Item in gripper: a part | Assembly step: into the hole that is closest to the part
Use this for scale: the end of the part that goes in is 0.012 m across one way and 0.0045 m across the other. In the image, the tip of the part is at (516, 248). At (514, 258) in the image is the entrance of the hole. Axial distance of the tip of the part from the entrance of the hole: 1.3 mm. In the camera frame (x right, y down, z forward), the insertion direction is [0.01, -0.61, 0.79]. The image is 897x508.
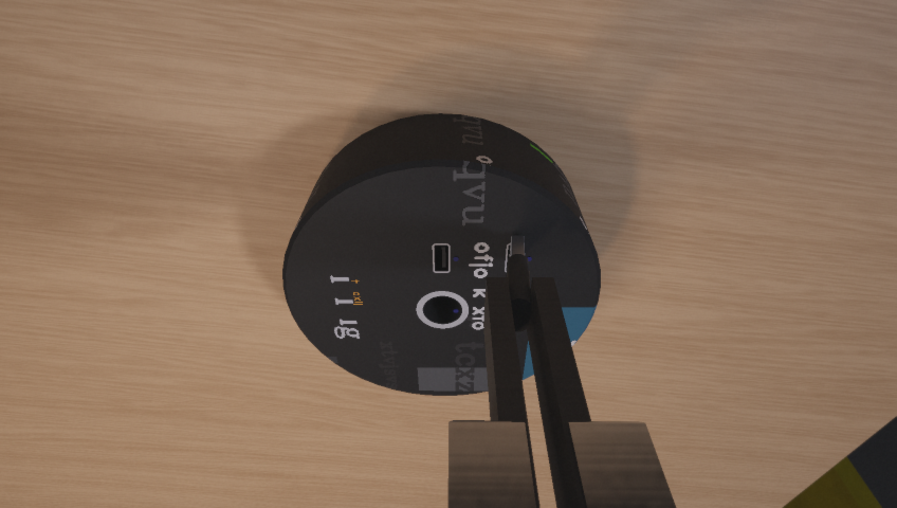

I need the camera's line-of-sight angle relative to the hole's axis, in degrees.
39°
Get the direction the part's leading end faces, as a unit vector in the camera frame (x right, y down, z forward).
[0.10, -0.61, 0.79]
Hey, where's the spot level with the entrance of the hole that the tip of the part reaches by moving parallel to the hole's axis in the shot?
(515, 246)
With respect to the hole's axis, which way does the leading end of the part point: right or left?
Right
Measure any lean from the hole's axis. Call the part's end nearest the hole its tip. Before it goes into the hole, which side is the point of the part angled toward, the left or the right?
It's angled toward the right.
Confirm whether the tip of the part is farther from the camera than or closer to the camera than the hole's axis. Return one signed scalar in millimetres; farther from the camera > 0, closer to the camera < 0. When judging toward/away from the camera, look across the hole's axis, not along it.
-5.5
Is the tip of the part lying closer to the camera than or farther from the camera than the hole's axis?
Closer
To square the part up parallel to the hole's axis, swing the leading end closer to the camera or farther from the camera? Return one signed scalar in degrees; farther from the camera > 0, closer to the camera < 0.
-1
